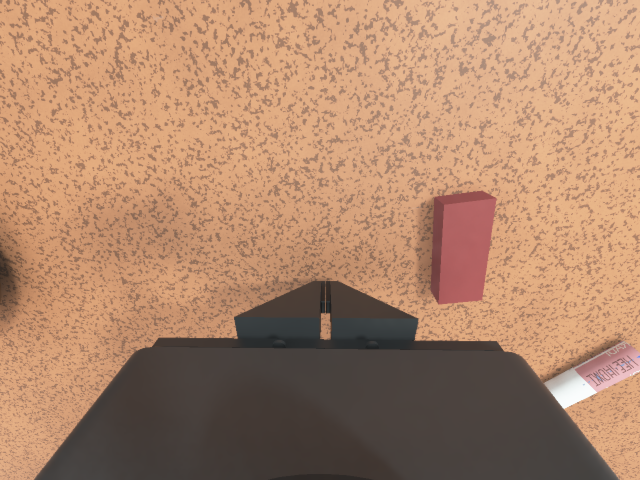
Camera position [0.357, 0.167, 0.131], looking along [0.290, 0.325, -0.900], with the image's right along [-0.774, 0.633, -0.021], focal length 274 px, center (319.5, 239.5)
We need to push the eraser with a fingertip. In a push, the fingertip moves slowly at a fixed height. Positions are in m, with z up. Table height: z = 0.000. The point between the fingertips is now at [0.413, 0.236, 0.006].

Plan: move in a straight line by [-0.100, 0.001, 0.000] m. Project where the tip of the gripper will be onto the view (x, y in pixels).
[501, 172]

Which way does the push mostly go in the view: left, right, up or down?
right

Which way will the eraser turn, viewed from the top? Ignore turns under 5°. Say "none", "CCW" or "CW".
CW

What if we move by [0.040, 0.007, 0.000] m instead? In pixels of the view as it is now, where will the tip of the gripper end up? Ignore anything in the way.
[280, 327]

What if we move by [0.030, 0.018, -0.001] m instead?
[304, 330]
